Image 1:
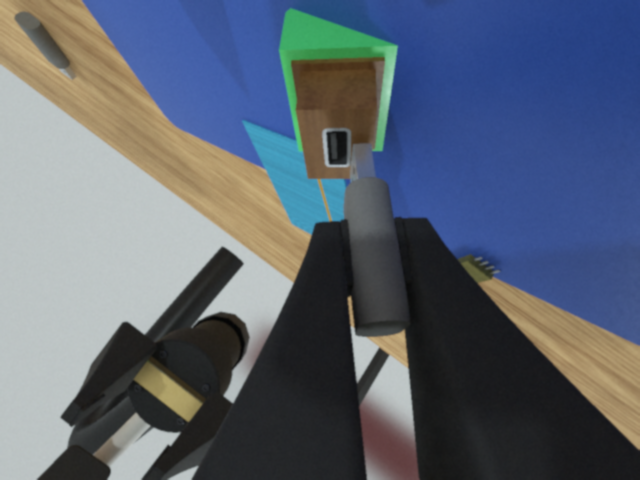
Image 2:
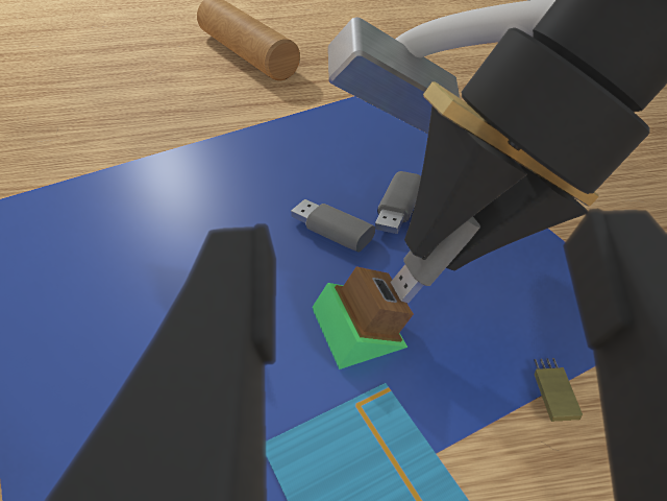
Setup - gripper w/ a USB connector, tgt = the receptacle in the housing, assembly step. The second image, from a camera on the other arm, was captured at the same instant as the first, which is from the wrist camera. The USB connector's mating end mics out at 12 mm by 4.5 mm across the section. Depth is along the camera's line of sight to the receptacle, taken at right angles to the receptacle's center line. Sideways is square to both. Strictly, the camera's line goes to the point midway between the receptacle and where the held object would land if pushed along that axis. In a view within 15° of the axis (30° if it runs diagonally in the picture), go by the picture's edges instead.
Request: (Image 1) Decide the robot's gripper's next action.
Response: Swing the USB connector's tail end 6° left, pivoting on its leading end. Turn it 3° counterclockwise, as seen from its tail end. Move the USB connector 5.9 mm left and 2.2 mm to the near side. Then slide it straight in.
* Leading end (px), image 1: (359, 159)
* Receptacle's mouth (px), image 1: (337, 149)
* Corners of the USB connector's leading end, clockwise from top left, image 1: (352, 143), (371, 142), (365, 173), (349, 173)
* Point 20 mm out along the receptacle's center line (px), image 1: (334, 215)
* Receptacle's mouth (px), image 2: (384, 289)
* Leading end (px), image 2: (399, 292)
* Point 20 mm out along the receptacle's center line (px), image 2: (410, 254)
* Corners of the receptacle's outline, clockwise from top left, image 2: (373, 278), (383, 280), (395, 301), (385, 299)
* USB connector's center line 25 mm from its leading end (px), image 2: (435, 249)
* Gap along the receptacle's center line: 1.5 mm
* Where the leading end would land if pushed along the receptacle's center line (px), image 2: (397, 295)
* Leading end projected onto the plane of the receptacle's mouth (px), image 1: (359, 154)
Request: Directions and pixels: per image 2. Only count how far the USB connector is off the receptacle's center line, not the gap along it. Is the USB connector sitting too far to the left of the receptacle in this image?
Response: No
